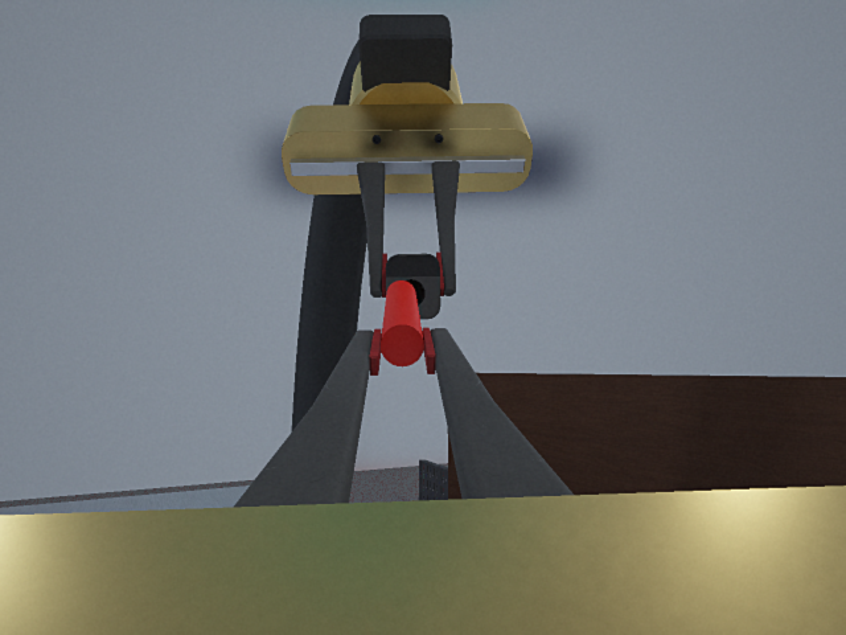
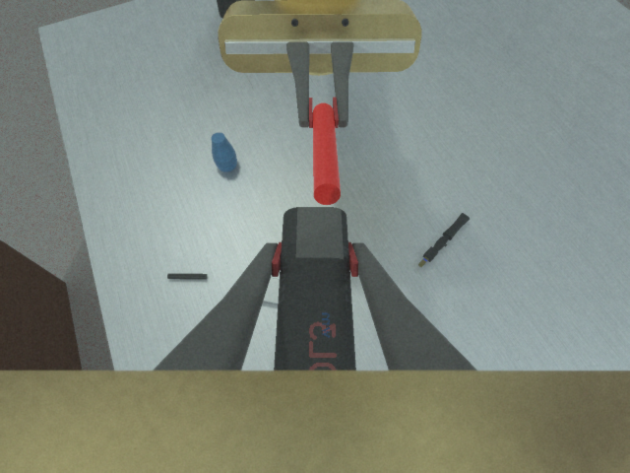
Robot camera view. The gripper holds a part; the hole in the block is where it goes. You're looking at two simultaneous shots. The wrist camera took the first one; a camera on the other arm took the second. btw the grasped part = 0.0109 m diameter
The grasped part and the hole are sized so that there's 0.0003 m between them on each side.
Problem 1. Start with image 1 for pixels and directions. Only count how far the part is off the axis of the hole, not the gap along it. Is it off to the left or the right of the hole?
left

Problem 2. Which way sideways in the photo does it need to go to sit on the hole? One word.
right

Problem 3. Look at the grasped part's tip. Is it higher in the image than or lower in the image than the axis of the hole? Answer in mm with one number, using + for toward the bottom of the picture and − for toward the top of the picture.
0.0

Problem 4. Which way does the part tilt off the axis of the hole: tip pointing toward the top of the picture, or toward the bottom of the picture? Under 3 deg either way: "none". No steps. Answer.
up

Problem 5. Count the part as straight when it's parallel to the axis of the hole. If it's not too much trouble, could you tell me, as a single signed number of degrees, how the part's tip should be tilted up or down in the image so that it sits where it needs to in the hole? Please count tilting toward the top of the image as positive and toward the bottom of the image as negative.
-9°

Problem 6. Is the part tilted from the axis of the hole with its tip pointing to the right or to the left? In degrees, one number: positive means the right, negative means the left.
-1

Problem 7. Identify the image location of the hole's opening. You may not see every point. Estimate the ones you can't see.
(411, 293)

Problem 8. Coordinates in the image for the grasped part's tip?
(401, 295)

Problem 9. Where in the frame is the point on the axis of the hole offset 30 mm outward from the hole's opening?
(412, 295)

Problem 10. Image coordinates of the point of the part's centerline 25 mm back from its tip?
(401, 309)

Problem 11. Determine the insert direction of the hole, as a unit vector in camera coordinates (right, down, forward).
[-0.03, -0.07, 1.00]

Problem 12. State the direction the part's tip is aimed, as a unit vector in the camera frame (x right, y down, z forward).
[-0.04, -0.22, 0.97]

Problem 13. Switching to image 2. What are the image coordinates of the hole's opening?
(317, 234)

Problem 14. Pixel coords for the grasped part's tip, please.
(327, 194)

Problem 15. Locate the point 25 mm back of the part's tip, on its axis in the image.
(325, 159)

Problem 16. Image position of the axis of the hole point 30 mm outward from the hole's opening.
(317, 177)

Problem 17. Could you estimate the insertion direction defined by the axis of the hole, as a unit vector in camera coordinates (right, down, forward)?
[0.00, 0.79, -0.61]

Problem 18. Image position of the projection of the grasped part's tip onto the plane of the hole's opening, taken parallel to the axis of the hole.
(328, 234)

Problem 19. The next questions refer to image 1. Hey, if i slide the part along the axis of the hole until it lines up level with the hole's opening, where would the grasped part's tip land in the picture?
(401, 293)
